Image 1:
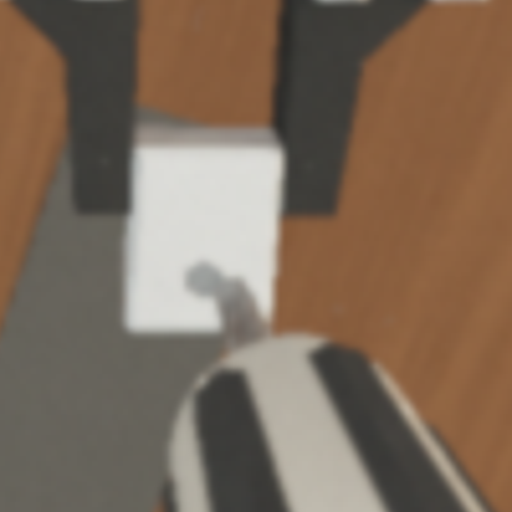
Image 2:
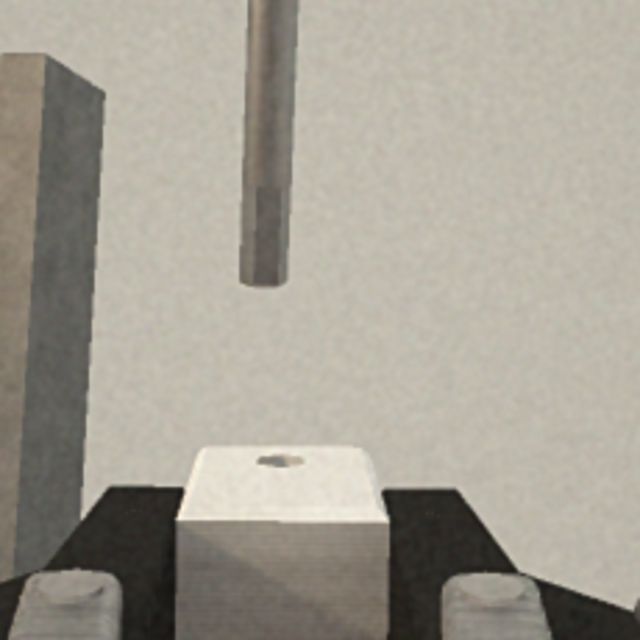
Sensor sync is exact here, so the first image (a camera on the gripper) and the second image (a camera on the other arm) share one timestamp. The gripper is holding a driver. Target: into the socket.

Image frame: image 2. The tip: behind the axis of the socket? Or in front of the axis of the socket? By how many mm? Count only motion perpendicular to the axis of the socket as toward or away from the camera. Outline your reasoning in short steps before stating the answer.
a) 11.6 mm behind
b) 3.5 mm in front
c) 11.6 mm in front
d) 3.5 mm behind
Image 2: tip at (263, 283), socket at (281, 460)
Image 1: tip at (232, 292), socket at (203, 280)
Let g be the gap along the axis, d the offset away from image 2's camera, and s the offset to the right in image 2
s ≈ -2.1 mm
In image 2 it looks 17.4 mm out along the axis: 0.97 g + 0.25 d = 17.4
In image 1 it looks 2.4 mm out along the axis: 0.27 g + 0.92 d - 0.27 s = 2.4
Solving: g = 18.9 mm, d = -3.5 mm
Answer: b
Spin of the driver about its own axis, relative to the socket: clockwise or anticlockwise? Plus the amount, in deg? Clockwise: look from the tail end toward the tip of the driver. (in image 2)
clockwise, 22°
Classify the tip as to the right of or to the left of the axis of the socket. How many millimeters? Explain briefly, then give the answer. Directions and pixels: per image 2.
Tip at (263, 283), socket at (281, 460)
Gap along the axis ≈ 18.9 mm
Pushed straight in, it lands at (261, 469)
Its miss has a component of 20.3 px to the left
Scale that way ≈ 9.74 px/mm
Offset = 20.3 / 9.74 = 2.1 mm
Answer: left, 2.1 mm
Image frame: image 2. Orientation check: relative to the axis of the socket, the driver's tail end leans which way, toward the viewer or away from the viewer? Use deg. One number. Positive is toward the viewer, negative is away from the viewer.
6
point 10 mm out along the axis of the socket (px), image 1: (208, 300)
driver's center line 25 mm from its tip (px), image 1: (246, 330)
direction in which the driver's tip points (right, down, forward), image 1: [0.08, -0.31, 0.95]
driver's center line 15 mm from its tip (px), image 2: (268, 133)
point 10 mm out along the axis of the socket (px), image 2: (282, 365)
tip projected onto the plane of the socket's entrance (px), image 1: (220, 254)
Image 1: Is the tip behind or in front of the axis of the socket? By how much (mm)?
in front, 2.7 mm
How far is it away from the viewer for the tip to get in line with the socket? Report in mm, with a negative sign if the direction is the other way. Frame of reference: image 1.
2.7
